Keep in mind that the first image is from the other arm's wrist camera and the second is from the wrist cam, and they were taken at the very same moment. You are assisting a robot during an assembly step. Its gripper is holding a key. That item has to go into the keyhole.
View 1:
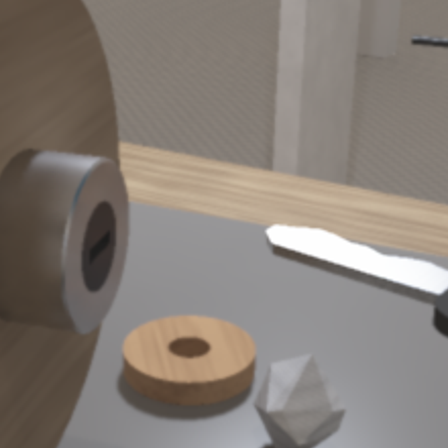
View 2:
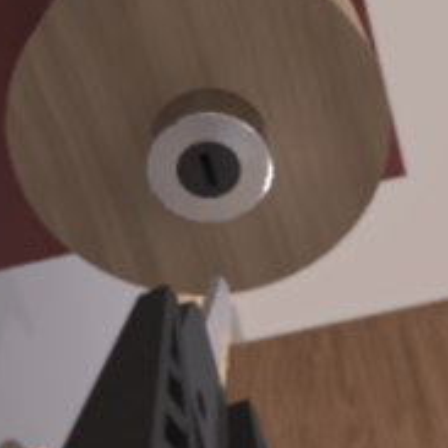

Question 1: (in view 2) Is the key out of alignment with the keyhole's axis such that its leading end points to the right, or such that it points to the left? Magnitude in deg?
right, 6°
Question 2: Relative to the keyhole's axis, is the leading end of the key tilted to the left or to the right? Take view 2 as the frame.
right
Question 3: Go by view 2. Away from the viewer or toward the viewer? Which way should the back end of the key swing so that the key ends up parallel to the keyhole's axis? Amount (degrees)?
away, 19°
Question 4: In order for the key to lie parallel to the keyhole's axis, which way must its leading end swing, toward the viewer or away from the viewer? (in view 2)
toward
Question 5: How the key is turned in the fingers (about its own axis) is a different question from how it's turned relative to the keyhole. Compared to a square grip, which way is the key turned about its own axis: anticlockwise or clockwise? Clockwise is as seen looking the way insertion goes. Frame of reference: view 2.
clockwise
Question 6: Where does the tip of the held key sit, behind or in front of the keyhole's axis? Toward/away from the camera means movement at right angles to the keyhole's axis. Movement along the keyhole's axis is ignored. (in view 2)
behind
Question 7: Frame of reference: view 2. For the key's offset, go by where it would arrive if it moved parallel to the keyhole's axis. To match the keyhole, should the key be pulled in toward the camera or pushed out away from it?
Pulled in
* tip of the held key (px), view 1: [271, 234]
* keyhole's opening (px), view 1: [99, 246]
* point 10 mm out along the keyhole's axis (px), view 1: [162, 256]
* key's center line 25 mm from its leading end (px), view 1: [417, 279]
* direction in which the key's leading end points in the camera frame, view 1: [-0.78, -0.28, 0.55]
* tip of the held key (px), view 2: [223, 292]
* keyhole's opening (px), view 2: [208, 170]
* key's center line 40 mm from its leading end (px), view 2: [197, 383]
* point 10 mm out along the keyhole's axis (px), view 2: [207, 195]
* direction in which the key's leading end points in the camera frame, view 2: [0.12, 0.01, 0.99]
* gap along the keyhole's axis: 23 mm
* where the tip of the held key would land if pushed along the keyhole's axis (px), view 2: [224, 223]
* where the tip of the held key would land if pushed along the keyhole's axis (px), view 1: [131, 215]
